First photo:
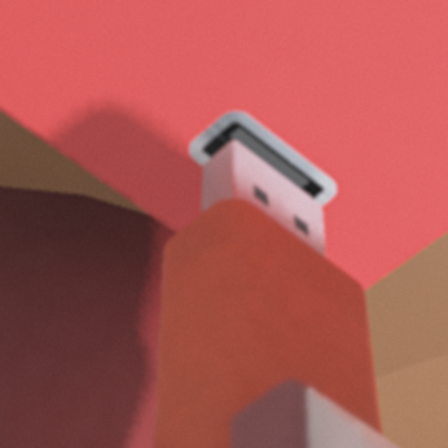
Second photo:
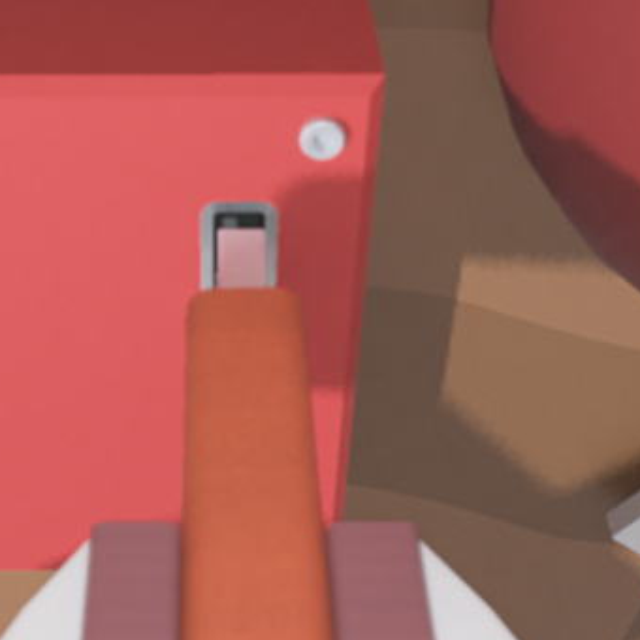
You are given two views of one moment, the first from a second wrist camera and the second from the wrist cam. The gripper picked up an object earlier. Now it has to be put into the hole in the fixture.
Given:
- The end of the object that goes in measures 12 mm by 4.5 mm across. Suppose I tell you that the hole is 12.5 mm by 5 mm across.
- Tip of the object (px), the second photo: (240, 277)
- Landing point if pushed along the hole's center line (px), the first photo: (262, 170)
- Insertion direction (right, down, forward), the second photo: [0.01, -0.63, 0.78]
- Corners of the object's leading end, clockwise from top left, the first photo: (201, 164), (234, 137), (322, 205), (290, 230)
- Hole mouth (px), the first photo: (263, 169)
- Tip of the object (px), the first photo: (262, 185)

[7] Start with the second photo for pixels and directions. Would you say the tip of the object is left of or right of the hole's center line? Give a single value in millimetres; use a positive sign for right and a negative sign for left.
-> 0.2

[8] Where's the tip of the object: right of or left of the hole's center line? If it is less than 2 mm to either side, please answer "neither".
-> neither
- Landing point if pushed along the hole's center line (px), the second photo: (240, 262)
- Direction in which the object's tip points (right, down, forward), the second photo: [0.01, -0.63, 0.78]
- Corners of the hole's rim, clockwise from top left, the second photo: (213, 211), (265, 211), (262, 310), (213, 311)

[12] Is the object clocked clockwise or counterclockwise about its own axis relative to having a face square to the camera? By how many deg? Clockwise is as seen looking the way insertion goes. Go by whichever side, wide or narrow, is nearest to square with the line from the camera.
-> Clockwise, 2°
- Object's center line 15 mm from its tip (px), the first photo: (266, 293)
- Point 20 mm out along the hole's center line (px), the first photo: (269, 314)
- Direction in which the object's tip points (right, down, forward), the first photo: [0.01, -0.63, 0.78]
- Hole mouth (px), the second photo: (238, 262)

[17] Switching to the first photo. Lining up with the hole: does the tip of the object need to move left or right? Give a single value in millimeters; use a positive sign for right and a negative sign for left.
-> 0.1
